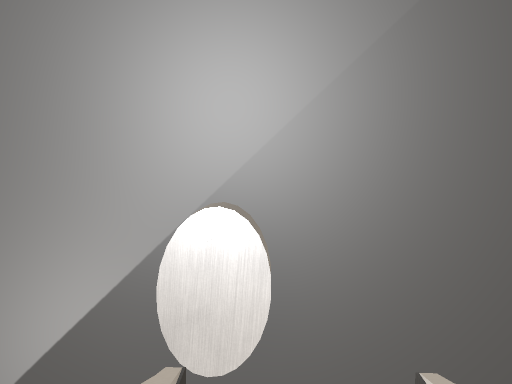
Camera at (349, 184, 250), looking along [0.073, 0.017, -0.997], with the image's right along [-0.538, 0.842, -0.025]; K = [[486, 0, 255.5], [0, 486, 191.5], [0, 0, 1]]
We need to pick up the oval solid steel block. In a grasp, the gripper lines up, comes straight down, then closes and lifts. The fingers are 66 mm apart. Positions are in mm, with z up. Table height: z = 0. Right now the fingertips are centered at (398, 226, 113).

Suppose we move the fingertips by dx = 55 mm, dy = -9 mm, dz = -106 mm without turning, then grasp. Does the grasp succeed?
No
